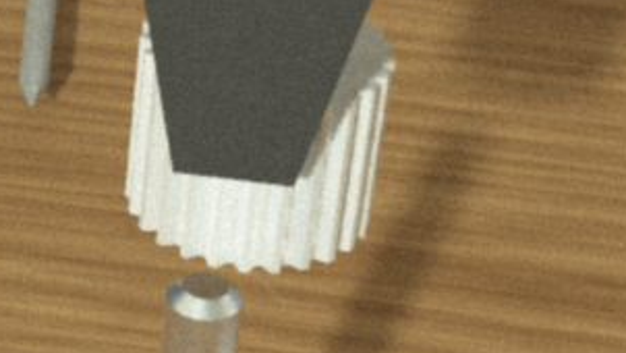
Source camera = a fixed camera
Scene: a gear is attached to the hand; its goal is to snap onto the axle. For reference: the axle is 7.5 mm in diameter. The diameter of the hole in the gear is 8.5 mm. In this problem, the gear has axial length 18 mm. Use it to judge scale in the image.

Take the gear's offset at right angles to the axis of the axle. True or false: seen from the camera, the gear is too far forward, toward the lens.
True

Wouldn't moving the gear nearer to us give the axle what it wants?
No

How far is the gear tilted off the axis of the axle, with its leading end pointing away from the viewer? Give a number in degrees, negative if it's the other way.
0

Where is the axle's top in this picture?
(205, 285)

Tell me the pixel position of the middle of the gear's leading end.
(247, 202)

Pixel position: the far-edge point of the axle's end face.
(207, 272)

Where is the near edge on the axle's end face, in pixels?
(204, 299)

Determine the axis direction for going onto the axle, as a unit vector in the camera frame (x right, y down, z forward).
[-0.04, 0.83, 0.56]

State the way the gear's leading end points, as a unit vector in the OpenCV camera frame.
[-0.04, 0.83, 0.56]

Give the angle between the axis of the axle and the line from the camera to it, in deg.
55°

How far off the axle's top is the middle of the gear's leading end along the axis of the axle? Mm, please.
10.7 mm

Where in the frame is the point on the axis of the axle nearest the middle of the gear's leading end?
(216, 194)

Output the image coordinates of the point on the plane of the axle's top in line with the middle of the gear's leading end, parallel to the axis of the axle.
(236, 293)

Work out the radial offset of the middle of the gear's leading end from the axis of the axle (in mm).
3.1 mm

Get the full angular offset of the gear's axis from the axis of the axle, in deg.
0°
